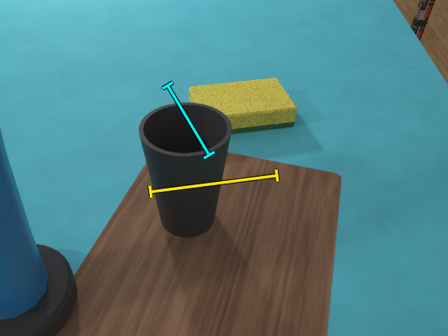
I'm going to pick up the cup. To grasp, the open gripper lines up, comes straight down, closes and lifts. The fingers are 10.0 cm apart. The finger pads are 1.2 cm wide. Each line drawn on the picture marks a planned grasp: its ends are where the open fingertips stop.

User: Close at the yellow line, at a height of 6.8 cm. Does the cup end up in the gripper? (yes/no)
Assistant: no
